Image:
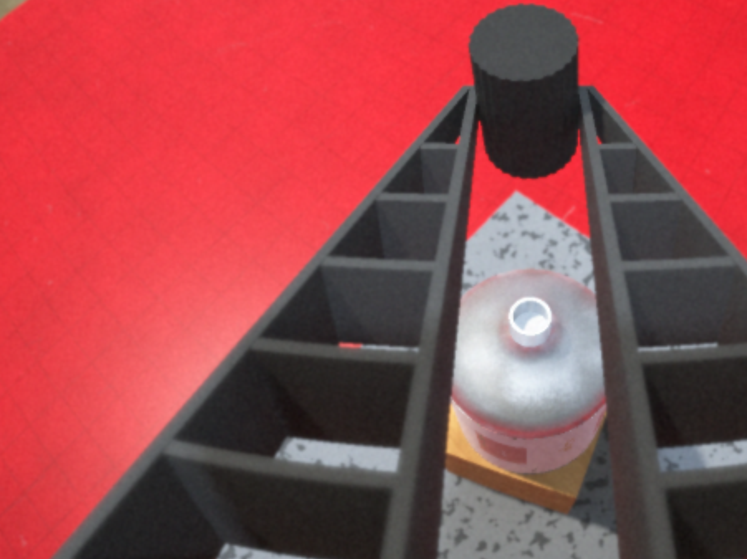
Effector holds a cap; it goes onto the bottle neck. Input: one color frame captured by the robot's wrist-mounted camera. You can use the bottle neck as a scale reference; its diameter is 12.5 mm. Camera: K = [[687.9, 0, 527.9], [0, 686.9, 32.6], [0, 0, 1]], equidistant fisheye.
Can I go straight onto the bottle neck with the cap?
Not yet. Tilt the cap's rear end 3° right, pivoting on its leading end. Shift the cap 6.2 mm to the near side. Then slide it straight on.

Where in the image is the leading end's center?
(531, 140)

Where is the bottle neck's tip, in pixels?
(530, 316)

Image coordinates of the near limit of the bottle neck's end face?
(530, 335)

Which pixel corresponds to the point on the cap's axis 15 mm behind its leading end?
(527, 92)

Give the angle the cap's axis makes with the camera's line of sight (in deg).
37

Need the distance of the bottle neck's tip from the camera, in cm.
20.3 cm

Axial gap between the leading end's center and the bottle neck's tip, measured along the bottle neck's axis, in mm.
77.0 mm

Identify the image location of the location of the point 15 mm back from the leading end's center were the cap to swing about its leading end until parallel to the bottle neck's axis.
(531, 91)

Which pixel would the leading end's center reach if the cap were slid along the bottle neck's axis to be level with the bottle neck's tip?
(530, 297)

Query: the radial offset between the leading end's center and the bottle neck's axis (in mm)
6.2
